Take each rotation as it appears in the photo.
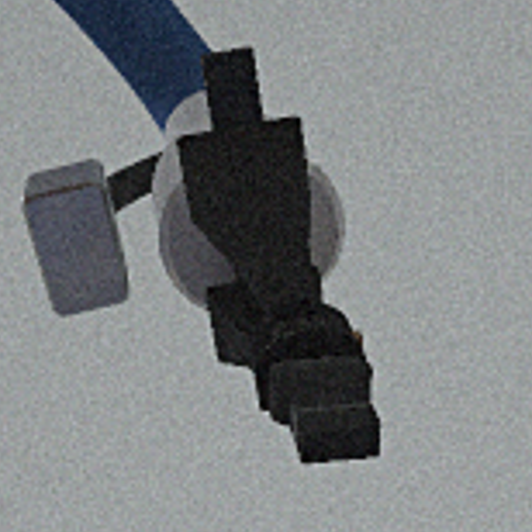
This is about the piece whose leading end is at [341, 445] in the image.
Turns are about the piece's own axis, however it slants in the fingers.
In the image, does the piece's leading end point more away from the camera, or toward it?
toward
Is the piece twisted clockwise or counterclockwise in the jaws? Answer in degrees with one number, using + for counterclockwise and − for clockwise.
-7
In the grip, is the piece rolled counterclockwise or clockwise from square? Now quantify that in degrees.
clockwise, 7°
